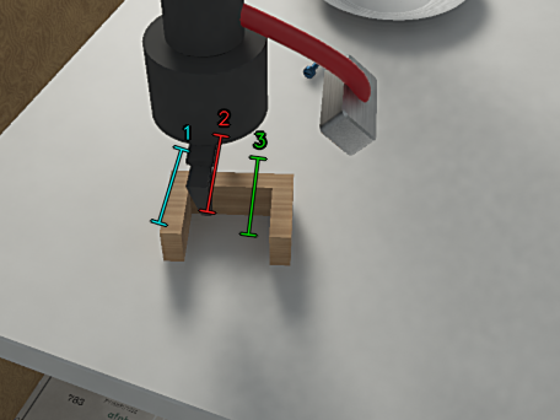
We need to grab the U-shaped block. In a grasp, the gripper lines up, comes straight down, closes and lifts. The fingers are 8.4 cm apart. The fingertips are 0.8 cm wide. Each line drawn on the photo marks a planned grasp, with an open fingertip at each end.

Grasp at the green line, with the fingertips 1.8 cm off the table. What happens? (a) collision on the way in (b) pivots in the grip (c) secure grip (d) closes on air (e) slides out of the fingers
c
